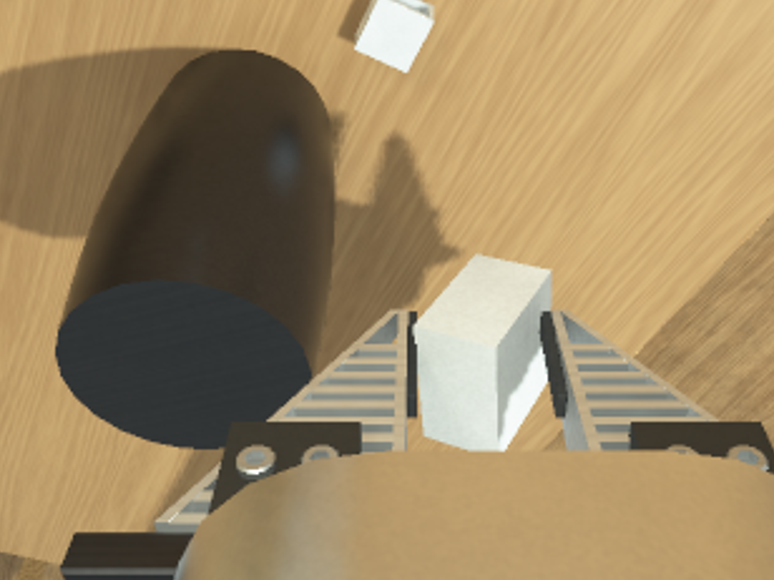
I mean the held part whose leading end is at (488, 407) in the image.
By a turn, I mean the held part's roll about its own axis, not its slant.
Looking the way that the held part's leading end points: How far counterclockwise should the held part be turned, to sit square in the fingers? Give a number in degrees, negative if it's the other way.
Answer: 28

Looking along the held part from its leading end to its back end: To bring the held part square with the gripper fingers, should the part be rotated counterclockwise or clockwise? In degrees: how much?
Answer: Clockwise, 28 deg

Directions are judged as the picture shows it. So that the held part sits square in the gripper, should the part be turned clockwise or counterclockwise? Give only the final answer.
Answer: Counterclockwise

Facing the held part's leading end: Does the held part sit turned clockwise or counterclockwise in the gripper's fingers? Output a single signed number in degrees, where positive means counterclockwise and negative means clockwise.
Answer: 28

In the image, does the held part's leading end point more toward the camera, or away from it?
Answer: Away
